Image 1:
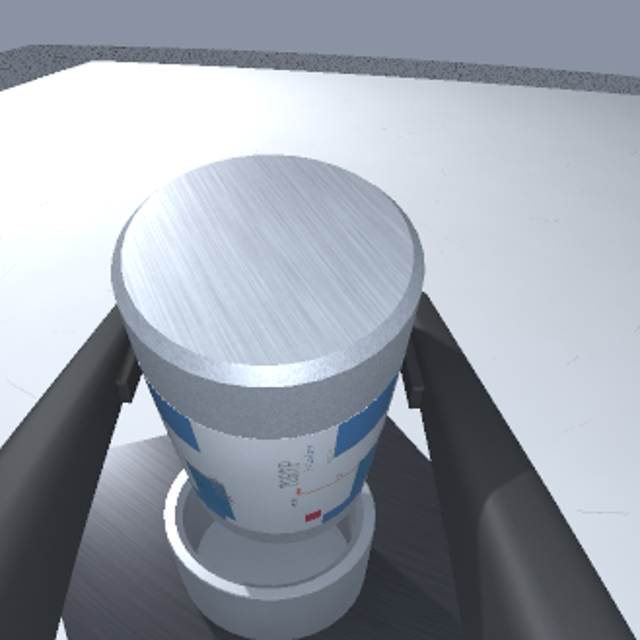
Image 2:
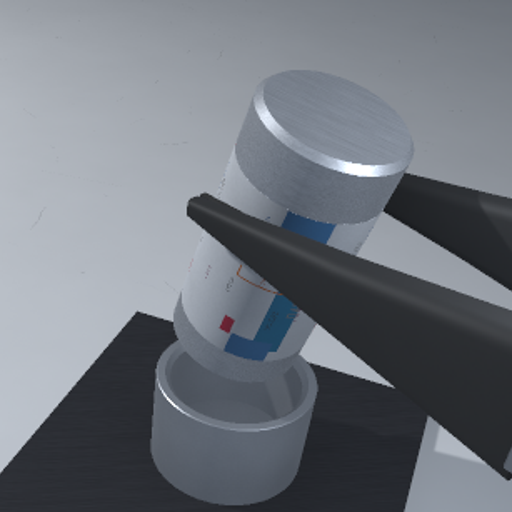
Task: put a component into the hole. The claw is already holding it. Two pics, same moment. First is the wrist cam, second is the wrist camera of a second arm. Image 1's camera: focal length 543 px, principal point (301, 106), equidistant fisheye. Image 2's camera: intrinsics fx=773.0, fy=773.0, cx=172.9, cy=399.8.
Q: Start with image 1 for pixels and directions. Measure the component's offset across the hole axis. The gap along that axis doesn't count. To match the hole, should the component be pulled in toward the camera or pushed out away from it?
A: Pulled in
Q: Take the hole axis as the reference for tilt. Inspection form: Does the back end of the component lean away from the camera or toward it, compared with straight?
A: The back end leans 15° toward the camera.
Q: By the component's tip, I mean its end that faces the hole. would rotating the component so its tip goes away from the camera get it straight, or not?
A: no
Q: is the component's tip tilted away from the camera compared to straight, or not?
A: yes
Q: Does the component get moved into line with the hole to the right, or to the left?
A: left
